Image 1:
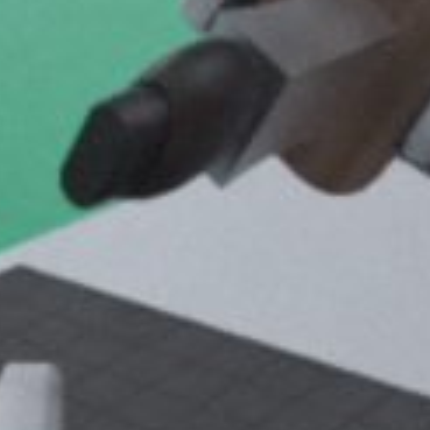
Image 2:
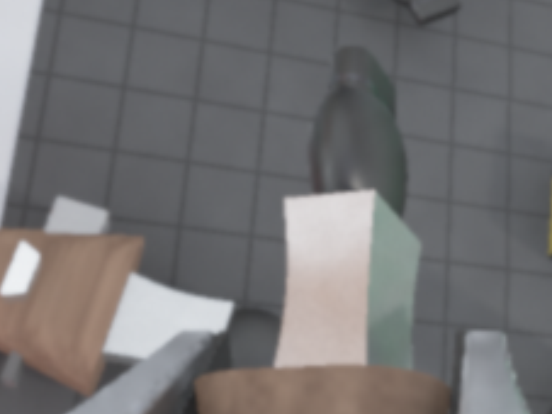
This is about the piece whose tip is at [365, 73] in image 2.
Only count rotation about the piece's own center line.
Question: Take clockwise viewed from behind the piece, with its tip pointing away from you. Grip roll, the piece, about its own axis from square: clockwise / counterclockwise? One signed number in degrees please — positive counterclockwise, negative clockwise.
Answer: +13.6
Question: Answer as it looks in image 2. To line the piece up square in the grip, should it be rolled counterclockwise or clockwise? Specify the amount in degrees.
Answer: Clockwise, 13.6°
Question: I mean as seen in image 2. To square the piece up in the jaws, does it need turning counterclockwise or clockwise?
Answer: Clockwise
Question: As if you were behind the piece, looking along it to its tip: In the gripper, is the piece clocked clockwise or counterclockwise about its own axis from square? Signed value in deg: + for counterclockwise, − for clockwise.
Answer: +13.6
